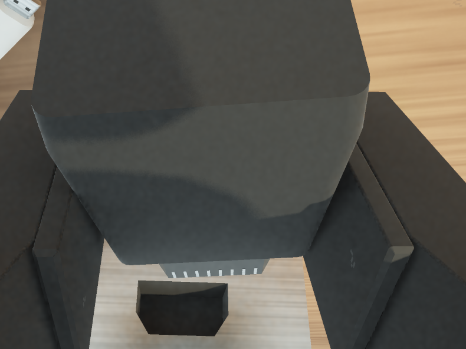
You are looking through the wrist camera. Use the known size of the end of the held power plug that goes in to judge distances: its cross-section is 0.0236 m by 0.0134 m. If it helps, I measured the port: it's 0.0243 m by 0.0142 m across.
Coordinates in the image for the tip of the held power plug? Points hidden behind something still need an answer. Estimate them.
[213, 241]

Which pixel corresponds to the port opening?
[182, 307]

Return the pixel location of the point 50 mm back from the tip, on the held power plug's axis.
[195, 46]

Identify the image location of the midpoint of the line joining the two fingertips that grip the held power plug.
[201, 154]

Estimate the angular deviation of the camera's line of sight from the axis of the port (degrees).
15°

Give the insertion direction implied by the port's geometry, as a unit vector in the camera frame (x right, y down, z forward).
[-0.03, 0.48, 0.87]

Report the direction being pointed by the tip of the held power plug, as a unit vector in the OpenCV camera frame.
[0.08, 0.45, 0.89]

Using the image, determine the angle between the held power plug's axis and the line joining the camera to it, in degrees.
21°

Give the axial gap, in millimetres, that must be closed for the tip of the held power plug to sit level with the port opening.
Can't tell exactly when looking along the axis: about 41 to 55 mm. A look from the side would settle it.

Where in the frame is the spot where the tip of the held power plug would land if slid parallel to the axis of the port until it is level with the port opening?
[199, 303]

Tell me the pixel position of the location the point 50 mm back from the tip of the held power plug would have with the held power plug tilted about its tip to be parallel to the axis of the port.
[258, 33]

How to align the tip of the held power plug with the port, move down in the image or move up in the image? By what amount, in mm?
Down, 1.3 mm

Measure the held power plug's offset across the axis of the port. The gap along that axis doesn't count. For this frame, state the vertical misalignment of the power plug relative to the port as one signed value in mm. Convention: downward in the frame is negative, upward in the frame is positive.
+1.3 mm

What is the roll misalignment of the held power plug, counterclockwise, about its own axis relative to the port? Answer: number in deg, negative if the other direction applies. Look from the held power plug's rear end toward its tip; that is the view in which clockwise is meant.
3

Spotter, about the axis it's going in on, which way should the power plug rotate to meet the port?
Clockwise

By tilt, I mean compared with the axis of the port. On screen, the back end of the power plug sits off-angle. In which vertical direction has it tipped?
Down

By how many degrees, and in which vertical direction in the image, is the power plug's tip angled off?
2° up

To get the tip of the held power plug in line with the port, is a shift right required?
No

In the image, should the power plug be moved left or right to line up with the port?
Left
